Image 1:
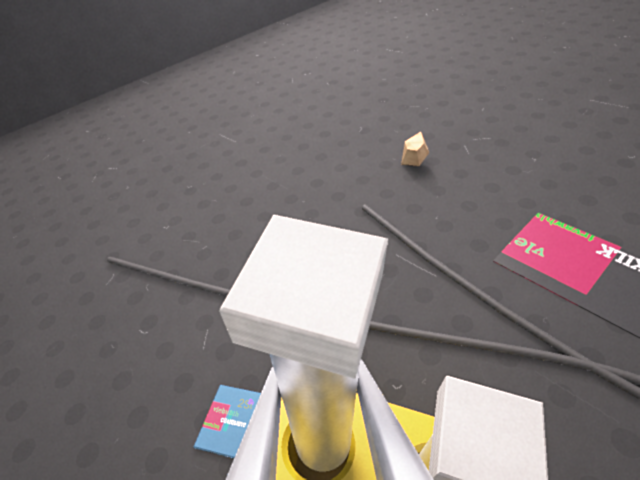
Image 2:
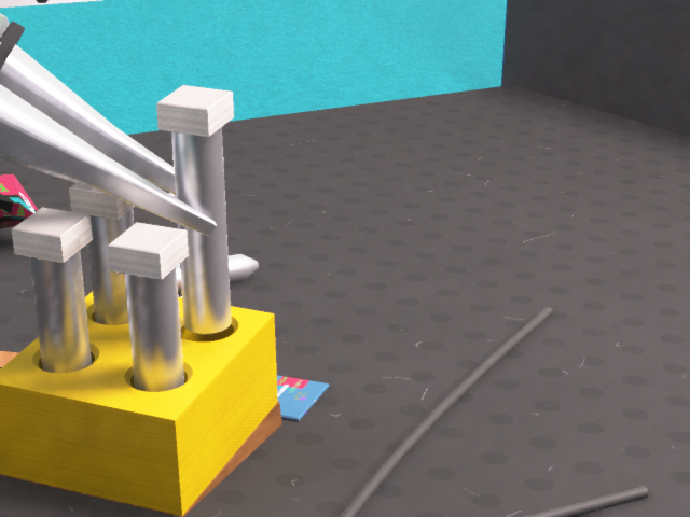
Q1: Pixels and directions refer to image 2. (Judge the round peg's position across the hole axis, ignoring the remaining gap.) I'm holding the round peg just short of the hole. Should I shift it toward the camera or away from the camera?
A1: I should shift it away from the camera.
